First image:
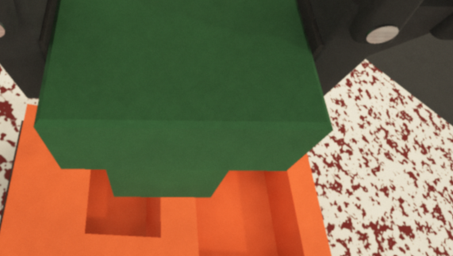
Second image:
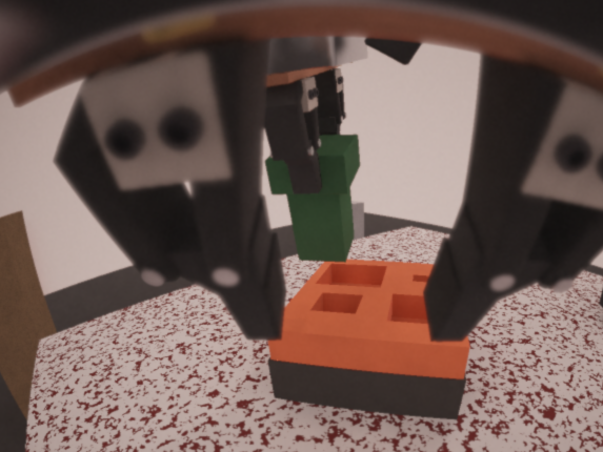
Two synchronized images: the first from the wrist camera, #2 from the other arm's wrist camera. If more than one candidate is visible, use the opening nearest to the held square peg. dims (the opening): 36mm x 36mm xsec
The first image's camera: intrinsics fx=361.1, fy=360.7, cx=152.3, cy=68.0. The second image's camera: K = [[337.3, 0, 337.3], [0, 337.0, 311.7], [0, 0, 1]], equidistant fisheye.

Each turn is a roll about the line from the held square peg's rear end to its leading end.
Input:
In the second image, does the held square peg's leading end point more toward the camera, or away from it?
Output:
away
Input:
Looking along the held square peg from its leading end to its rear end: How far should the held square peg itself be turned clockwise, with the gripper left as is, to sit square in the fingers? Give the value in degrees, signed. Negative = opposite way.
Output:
0
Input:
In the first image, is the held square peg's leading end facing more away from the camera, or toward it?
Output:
away
